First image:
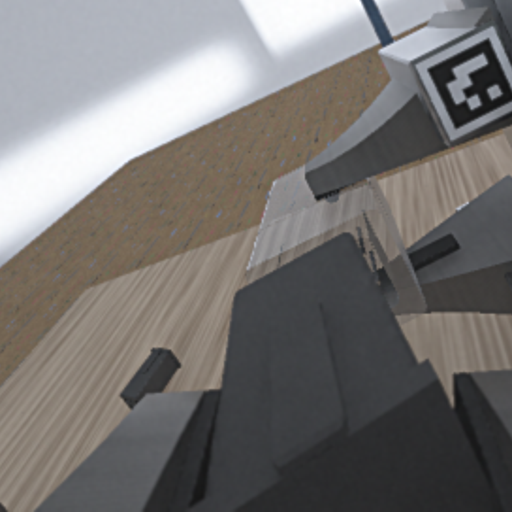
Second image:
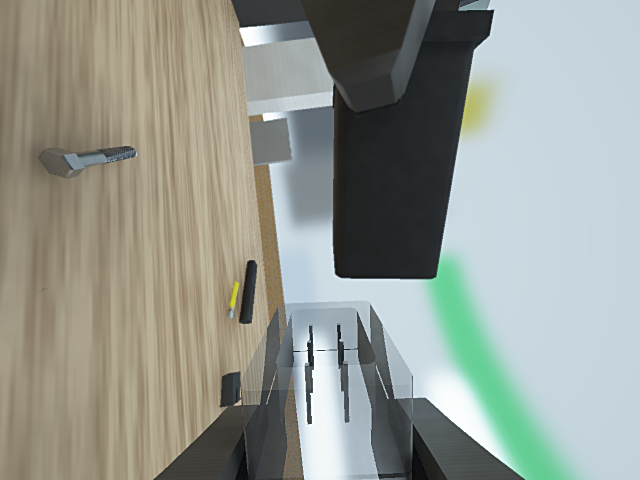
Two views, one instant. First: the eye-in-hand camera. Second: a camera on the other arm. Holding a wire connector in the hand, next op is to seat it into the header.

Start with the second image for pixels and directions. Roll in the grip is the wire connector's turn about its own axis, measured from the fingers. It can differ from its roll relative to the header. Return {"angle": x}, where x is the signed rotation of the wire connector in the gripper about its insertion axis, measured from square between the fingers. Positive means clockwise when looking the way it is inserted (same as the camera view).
{"angle": -22}
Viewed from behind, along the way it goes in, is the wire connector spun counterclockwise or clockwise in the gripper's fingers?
counterclockwise
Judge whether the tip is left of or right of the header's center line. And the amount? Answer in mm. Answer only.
9 mm right
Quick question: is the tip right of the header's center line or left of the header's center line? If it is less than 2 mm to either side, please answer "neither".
Right
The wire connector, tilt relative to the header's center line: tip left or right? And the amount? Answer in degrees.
3° left
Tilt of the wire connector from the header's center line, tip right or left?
Left
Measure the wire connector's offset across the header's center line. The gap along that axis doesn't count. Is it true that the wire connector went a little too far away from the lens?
Yes
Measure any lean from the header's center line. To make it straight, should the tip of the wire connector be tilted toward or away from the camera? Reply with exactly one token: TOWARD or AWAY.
TOWARD
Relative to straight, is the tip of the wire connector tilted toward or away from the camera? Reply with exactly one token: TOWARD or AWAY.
AWAY
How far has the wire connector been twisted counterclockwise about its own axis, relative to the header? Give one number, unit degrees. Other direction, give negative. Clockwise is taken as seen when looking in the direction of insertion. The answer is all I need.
-2
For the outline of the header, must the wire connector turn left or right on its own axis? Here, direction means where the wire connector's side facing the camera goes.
Right
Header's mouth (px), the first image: [337, 292]
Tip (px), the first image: [312, 303]
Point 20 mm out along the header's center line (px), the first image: [343, 396]
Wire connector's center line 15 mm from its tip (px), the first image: [329, 388]
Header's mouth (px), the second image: [324, 330]
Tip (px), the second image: [373, 256]
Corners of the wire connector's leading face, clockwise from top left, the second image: [332, 242], [396, 242], [440, 280], [334, 279]
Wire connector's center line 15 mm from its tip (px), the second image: [379, 169]
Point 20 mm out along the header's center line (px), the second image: [320, 224]
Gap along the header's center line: 14 mm
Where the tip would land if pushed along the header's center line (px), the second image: [373, 328]
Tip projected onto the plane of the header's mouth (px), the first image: [314, 249]
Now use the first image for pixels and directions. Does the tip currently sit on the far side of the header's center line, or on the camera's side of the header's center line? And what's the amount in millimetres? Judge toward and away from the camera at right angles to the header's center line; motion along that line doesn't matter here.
8 mm to the camera's side
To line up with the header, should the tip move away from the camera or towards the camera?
Away
